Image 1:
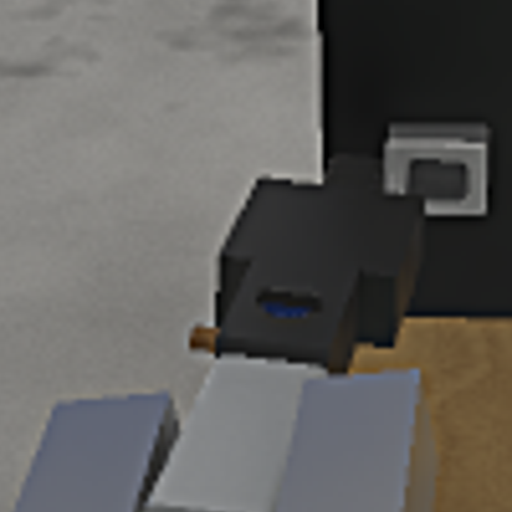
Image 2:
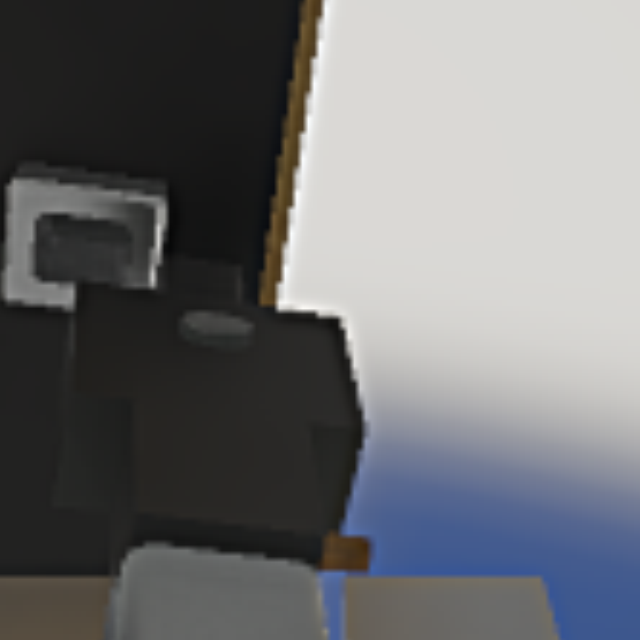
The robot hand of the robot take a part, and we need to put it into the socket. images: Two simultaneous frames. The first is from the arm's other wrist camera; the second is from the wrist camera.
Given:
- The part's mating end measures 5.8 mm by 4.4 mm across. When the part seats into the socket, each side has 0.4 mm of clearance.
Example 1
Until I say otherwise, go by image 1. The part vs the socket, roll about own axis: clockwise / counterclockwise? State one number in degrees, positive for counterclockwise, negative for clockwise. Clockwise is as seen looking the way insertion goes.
-3
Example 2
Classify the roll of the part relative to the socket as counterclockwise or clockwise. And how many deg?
clockwise, 3 degrees
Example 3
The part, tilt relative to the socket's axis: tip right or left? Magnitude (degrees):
right, 6 degrees
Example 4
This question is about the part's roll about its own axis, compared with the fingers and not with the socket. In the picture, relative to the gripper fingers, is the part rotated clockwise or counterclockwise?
It's rotated clockwise.
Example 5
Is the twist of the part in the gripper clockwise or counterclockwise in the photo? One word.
clockwise
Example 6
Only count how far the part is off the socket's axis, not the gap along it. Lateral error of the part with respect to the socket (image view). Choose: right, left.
Left
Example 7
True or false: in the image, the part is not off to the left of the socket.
False
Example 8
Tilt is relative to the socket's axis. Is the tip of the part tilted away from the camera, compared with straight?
Yes
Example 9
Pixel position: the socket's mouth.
(436, 180)
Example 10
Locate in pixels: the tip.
(359, 173)
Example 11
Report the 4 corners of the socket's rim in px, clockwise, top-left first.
(405, 159), (467, 160), (467, 201), (405, 200)
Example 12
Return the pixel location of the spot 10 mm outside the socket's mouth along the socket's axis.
(429, 239)
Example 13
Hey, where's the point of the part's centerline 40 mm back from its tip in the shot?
(255, 424)
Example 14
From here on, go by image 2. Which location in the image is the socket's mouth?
(81, 252)
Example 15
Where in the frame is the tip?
(196, 286)
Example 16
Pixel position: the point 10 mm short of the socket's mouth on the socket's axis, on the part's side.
(62, 307)
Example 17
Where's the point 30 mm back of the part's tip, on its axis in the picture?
(214, 537)
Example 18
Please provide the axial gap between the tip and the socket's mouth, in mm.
0.6 mm
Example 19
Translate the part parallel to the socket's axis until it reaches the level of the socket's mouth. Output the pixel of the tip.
(196, 283)
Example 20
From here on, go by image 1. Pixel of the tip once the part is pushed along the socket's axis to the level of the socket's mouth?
(360, 170)
